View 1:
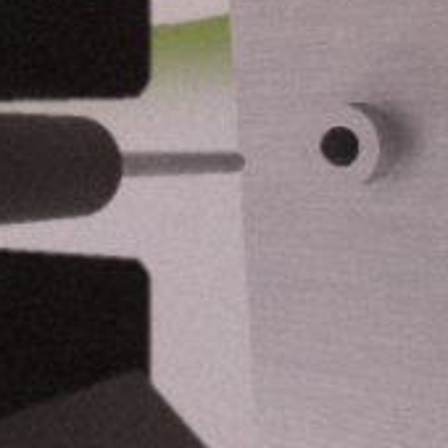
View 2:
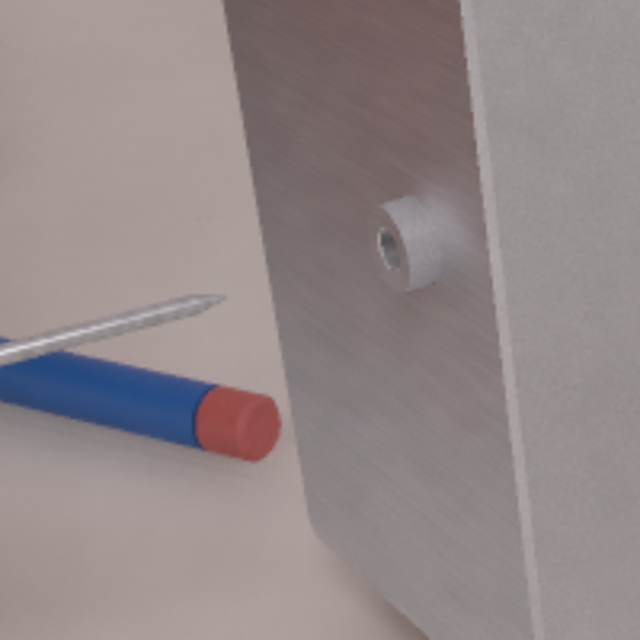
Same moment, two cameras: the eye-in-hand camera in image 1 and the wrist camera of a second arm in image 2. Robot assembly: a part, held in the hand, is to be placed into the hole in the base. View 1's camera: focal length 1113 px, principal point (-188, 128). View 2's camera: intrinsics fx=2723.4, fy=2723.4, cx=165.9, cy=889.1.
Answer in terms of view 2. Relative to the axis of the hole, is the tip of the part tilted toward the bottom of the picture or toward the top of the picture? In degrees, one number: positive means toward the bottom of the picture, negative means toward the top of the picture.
4.2
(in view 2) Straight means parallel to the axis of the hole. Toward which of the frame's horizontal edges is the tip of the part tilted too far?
Toward the bottom edge
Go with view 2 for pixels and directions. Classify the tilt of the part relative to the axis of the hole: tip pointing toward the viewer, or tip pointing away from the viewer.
toward
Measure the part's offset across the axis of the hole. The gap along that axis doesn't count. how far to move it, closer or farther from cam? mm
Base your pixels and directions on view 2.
closer, 1 mm
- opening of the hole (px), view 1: (338, 146)
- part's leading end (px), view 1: (244, 162)
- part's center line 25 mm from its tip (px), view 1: (149, 164)
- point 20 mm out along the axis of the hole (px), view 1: (228, 158)
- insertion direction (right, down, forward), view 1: [0.85, -0.06, 0.53]
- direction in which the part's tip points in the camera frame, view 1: [0.64, 0.01, 0.77]
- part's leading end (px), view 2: (227, 296)
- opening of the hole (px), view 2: (388, 250)
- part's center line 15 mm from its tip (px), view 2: (94, 330)
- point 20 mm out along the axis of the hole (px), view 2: (225, 306)
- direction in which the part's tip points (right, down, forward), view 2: [0.97, -0.24, -0.07]
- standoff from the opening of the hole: 19 mm
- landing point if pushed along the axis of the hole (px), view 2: (383, 243)
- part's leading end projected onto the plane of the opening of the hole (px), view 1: (349, 150)
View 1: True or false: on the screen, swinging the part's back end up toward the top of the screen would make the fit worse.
True
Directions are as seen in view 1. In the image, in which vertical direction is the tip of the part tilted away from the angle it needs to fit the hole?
Down
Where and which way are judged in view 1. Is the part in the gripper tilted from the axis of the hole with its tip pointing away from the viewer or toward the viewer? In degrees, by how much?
18.5 degrees away
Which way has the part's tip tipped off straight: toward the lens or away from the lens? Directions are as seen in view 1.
Away from the lens, by 18.5°.
